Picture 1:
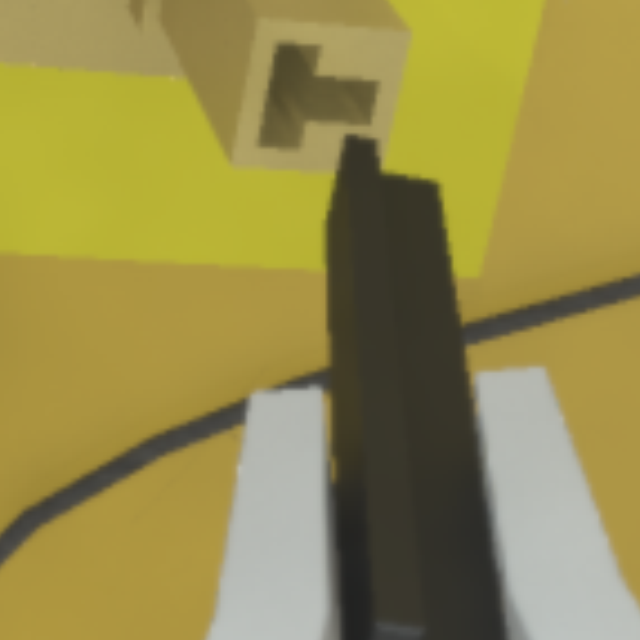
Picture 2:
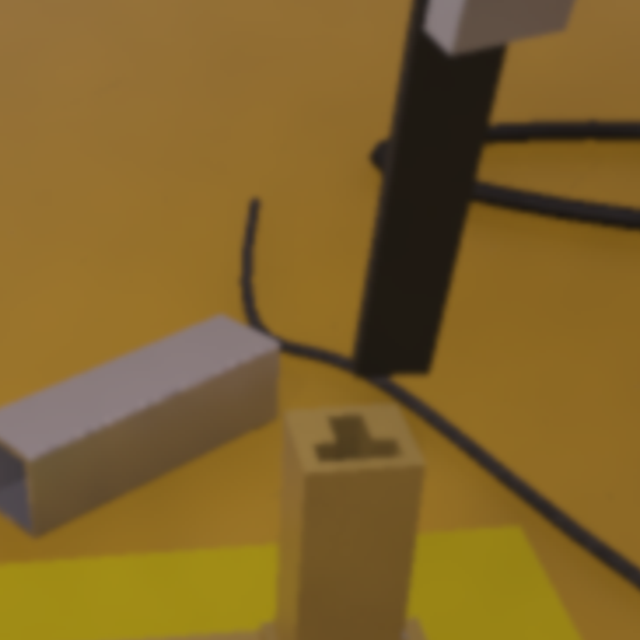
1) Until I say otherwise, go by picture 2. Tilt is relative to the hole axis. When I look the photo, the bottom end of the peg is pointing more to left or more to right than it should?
left

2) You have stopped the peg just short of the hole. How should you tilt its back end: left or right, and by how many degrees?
Left, 4.1°

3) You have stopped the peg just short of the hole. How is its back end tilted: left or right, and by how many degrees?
Right, 4.1°

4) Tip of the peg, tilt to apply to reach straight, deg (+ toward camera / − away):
13.4°

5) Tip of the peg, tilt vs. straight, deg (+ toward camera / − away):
-13.4°

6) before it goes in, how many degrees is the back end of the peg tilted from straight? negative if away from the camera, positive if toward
+13.4°

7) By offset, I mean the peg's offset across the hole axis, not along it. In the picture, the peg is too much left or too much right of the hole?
Too much right

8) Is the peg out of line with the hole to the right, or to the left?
right

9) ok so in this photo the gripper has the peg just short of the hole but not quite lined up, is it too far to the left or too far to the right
too far to the right

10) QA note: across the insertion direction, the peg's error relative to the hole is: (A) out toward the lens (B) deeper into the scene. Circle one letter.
B
